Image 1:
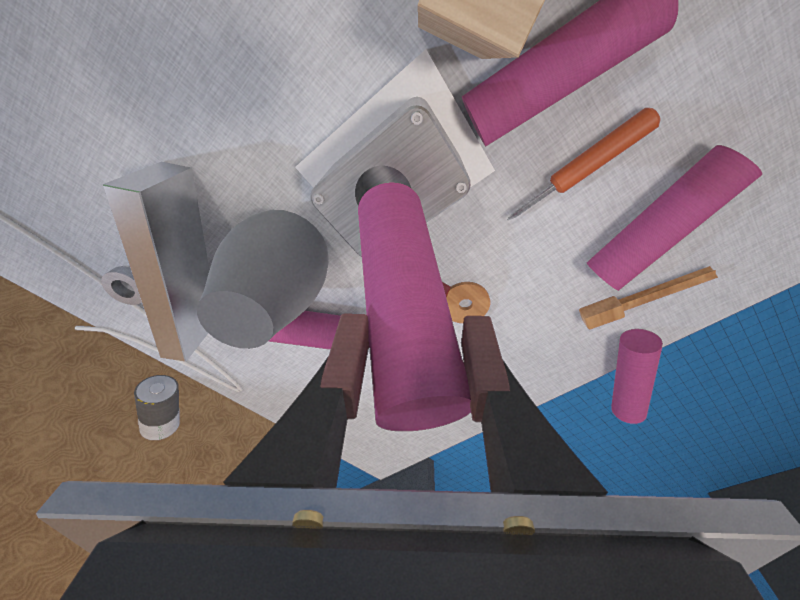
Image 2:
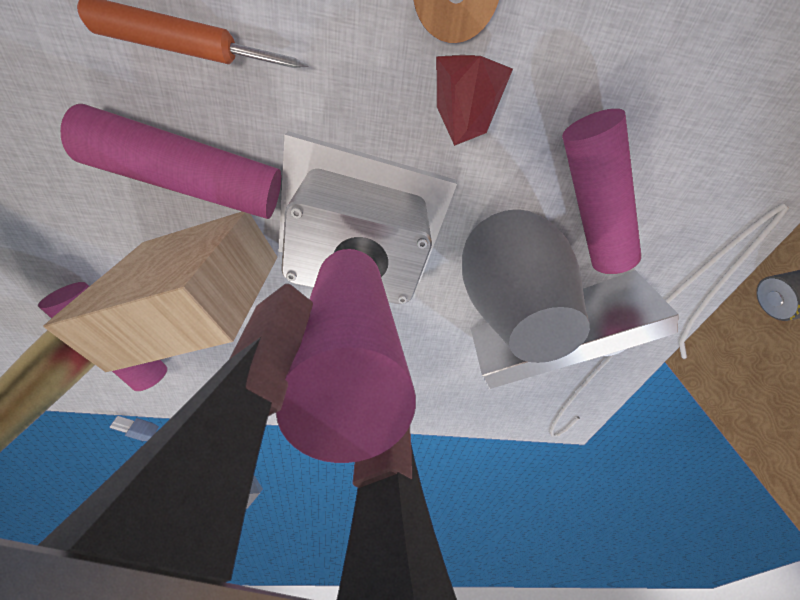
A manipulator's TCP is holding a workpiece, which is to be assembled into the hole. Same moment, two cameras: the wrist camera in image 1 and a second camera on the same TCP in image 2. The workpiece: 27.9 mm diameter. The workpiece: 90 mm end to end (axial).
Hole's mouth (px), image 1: (383, 195)
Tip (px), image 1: (390, 210)
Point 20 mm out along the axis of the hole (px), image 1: (379, 210)
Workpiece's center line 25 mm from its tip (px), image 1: (397, 250)
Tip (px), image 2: (349, 279)
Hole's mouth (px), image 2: (360, 261)
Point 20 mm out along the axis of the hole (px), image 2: (356, 285)
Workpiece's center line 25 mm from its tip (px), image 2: (349, 298)
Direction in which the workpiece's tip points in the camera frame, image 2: [-0.16, -0.35, 0.92]
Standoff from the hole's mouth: 20.5 mm
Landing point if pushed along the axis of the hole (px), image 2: (354, 255)
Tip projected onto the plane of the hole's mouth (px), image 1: (393, 195)
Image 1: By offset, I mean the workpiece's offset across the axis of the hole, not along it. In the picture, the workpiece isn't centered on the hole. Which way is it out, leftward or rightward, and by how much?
Rightward, 4.4 mm
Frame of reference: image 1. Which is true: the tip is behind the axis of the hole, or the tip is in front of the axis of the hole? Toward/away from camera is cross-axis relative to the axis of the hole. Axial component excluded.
In front
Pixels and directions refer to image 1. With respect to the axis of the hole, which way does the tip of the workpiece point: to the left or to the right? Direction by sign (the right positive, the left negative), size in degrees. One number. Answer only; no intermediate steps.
-14
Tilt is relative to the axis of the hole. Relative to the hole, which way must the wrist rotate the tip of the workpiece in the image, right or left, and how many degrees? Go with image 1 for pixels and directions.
Right, 14 degrees
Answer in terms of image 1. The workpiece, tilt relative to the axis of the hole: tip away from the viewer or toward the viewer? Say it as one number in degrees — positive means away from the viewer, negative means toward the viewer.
-15
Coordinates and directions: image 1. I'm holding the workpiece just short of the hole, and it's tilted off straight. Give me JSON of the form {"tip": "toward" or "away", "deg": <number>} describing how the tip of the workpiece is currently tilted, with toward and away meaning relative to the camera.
{"tip": "toward", "deg": 15}
